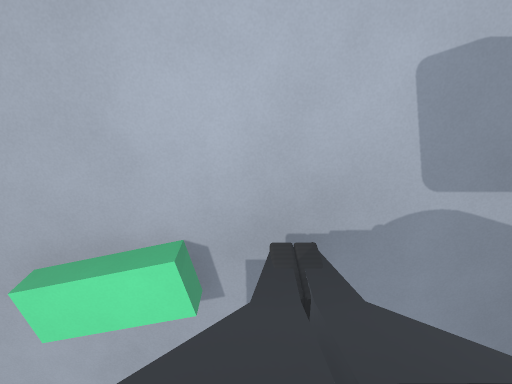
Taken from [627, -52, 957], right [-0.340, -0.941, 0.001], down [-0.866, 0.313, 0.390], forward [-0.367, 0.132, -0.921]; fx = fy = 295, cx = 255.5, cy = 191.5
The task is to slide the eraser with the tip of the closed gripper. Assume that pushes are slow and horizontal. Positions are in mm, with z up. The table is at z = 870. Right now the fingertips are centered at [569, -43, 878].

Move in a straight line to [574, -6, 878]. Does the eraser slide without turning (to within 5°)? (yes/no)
yes

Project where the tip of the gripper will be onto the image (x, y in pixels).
[180, 283]

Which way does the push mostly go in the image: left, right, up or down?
left

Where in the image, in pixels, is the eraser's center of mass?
[112, 292]

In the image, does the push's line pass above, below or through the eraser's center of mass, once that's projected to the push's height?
Through it
